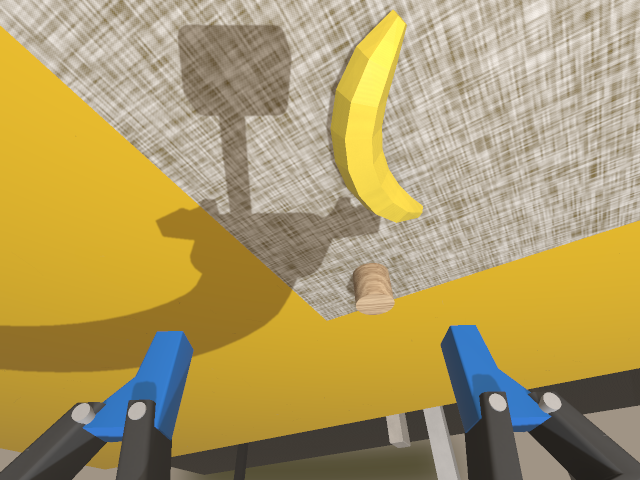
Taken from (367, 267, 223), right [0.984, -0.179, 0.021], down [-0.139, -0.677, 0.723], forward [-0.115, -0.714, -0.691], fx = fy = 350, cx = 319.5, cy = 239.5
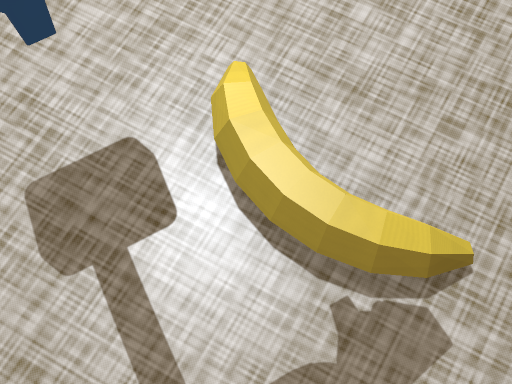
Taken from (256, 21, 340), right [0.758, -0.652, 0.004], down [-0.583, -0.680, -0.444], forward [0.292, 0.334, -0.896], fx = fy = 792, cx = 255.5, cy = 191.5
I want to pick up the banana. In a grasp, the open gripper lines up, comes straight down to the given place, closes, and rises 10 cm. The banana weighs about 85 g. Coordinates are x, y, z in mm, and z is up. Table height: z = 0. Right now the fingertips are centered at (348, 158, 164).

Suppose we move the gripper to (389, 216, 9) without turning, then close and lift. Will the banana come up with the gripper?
No.

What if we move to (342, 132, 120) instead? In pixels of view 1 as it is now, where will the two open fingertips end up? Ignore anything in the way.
(223, 284) and (404, 280)

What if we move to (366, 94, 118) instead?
(289, 315) and (447, 312)

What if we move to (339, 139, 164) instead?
(189, 366) and (418, 361)

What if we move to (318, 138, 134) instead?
(162, 307) and (357, 303)

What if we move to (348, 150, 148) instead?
(207, 313) and (432, 309)
